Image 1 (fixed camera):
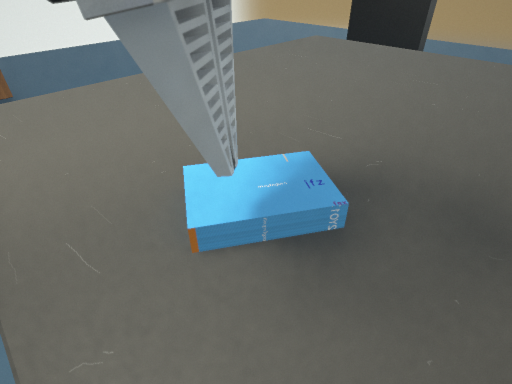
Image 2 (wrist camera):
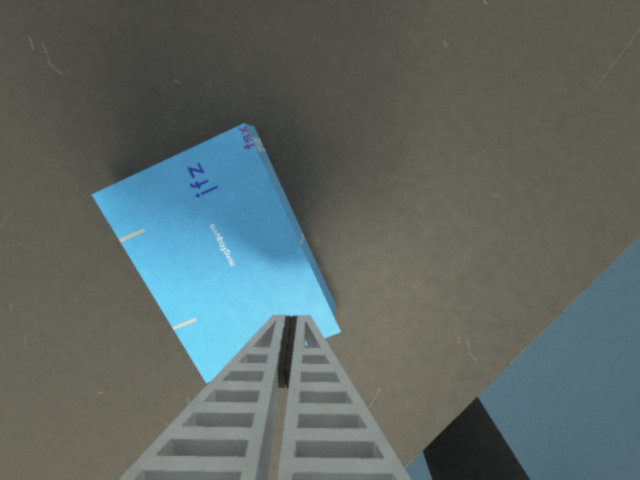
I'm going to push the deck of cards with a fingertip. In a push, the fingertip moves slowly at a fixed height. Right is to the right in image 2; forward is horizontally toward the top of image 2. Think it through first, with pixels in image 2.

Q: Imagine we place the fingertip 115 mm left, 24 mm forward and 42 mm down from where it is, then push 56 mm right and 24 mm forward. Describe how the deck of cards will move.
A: Center of mass: (229, 259)
Path: (51, 231) to (165, 178)
Looking along the push, its line passes 45 mm left of the center of mass.
Pushing on the left turns it clockwise.
Answer: It slides, and turns clockwise by about 25° (seen from above).
